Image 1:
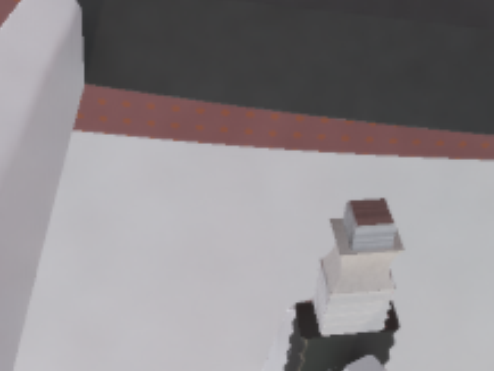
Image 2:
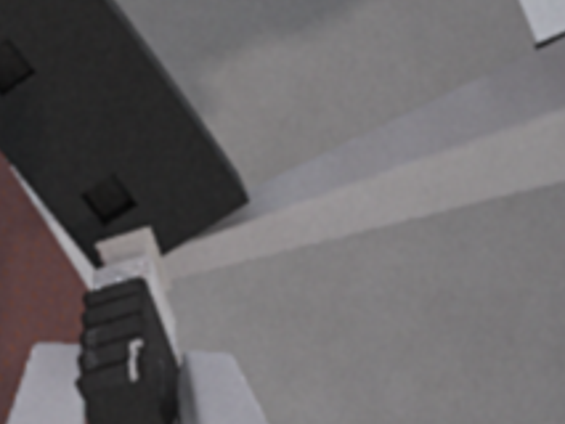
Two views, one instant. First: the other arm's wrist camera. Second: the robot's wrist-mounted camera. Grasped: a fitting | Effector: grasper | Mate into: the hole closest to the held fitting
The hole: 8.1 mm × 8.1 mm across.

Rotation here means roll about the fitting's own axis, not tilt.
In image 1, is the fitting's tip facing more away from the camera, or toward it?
toward
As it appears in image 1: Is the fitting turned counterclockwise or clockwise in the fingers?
clockwise
